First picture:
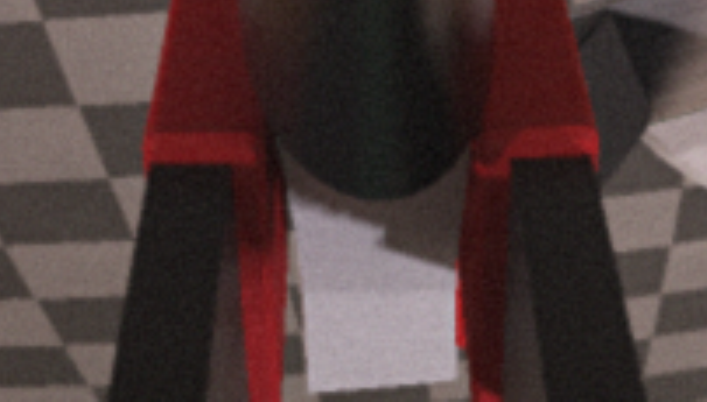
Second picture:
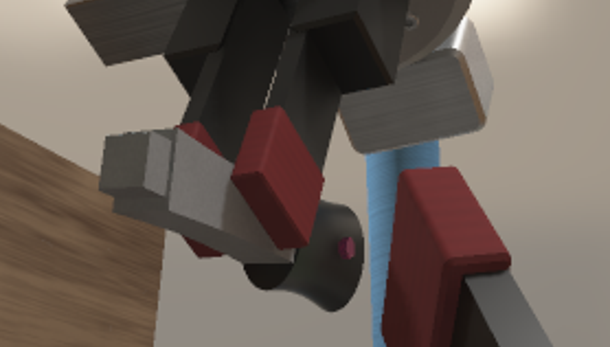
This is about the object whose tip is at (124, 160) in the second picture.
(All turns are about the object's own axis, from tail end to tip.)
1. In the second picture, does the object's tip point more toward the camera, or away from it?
toward
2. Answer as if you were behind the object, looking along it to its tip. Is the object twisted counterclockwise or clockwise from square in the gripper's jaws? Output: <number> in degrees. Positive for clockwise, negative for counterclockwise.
-4
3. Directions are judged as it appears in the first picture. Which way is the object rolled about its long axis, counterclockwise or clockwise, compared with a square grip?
counterclockwise
